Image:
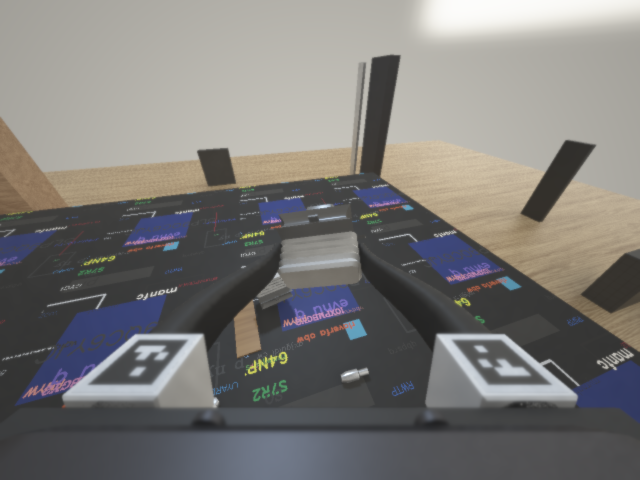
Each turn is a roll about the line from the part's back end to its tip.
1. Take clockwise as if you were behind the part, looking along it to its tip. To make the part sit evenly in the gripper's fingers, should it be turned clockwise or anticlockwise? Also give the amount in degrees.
11 degrees clockwise

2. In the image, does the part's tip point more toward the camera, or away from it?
away
